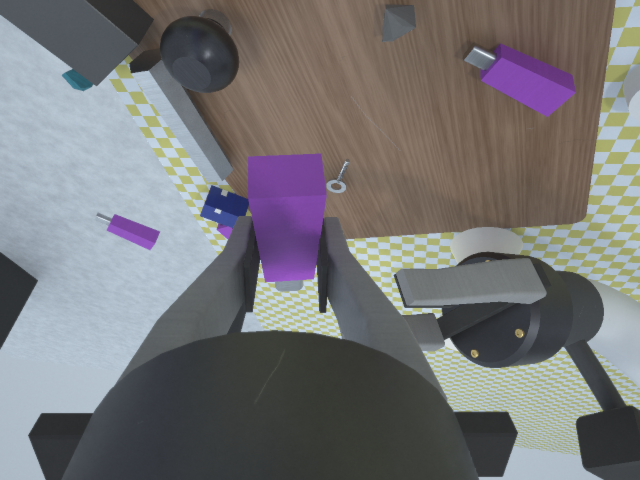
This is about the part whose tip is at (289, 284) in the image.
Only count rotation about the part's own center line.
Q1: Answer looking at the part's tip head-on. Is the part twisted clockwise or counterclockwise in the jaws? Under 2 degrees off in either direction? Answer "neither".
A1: Clockwise
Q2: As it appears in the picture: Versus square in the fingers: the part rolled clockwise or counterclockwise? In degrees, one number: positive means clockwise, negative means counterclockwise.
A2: -4
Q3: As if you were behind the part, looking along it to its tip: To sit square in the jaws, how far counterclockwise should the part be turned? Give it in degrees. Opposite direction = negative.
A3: -4
